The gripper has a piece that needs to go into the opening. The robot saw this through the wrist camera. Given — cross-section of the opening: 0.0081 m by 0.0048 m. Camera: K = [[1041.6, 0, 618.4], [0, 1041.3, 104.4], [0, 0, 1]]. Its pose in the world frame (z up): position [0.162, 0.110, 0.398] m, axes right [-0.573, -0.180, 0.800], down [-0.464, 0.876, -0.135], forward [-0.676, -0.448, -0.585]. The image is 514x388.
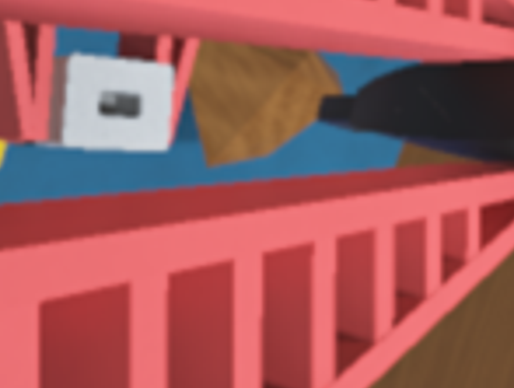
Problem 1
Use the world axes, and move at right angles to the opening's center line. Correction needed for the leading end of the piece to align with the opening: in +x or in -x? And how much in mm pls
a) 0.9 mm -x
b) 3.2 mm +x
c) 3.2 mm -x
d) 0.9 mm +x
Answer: c
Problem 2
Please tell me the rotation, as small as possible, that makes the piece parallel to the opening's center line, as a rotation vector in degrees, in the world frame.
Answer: [3, -7, 1]
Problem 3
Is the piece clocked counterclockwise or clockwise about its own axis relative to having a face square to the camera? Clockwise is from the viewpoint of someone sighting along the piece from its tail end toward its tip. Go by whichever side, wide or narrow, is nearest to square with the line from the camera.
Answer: Clockwise
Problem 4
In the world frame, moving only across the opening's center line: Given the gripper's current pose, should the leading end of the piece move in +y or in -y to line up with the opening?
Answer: -y
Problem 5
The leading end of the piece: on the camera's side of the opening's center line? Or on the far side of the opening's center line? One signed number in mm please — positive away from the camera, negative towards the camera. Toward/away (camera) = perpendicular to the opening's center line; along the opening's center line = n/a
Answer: -4.2
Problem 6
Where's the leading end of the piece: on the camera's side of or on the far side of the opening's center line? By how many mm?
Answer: Camera's side, 4.2 mm
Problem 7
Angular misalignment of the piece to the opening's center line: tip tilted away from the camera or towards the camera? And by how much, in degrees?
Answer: Away, 7.3°
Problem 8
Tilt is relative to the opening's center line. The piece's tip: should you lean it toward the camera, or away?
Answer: toward
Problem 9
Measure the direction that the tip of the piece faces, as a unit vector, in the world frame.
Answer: [-0.06, -0.18, -0.98]
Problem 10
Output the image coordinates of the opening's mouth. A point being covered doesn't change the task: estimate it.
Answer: (120, 104)
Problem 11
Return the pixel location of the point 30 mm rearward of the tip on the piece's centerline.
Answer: (471, 114)
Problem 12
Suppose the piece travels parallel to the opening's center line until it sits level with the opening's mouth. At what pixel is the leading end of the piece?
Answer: (97, 111)
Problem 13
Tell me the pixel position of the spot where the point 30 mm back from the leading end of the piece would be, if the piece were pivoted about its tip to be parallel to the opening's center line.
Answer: (494, 115)
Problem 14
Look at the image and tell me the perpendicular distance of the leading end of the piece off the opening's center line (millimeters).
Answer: 4.4 mm
